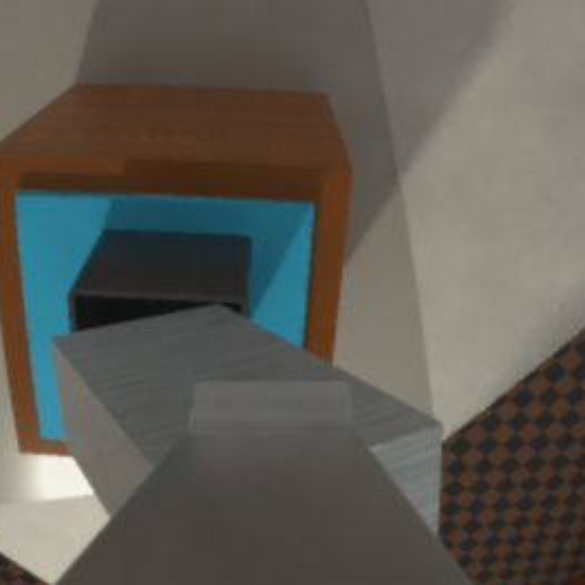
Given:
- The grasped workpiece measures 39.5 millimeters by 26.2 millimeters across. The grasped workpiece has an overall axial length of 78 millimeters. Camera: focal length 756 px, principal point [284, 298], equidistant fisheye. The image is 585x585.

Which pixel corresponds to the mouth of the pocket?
[157, 348]

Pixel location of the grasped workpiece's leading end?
[143, 375]

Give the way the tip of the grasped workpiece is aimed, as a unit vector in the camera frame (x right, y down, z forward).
[-0.48, -0.21, 0.85]

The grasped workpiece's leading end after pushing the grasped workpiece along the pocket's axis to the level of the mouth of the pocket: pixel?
[156, 328]

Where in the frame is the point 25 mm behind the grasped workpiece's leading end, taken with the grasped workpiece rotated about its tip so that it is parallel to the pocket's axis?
[125, 444]

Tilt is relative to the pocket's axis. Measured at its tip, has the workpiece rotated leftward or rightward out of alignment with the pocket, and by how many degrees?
Leftward, 23°

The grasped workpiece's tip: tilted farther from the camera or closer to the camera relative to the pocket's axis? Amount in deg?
Farther, 21°

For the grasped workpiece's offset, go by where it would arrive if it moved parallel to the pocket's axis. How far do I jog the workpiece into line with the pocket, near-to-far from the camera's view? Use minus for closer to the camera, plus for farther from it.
+5.7 mm

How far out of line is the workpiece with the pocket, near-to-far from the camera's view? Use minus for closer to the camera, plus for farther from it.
-5.7 mm

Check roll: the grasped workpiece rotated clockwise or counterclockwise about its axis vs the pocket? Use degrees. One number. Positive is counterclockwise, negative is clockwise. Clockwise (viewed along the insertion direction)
4
